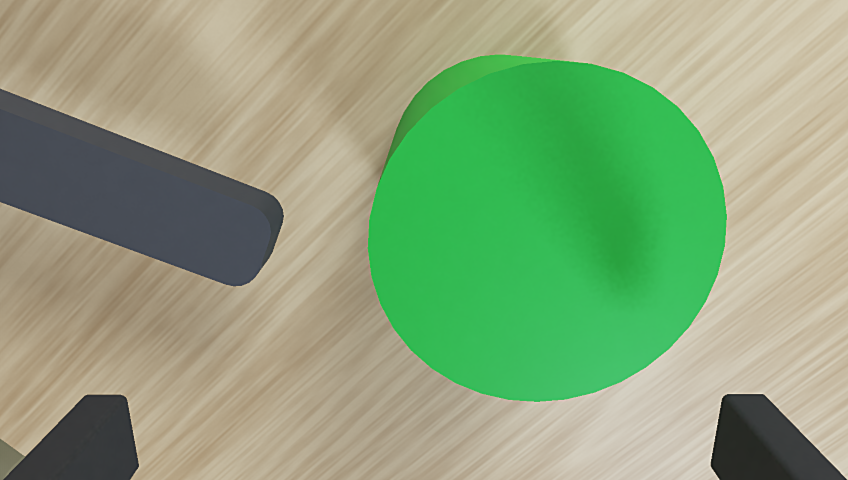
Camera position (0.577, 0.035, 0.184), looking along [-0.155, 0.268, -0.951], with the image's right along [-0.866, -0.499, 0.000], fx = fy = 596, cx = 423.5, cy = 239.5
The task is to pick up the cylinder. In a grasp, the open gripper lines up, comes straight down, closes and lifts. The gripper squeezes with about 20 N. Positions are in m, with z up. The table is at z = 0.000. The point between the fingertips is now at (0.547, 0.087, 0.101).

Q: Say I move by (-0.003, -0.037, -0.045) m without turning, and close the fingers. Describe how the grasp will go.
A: It's held firmly, and lifts cleanly.
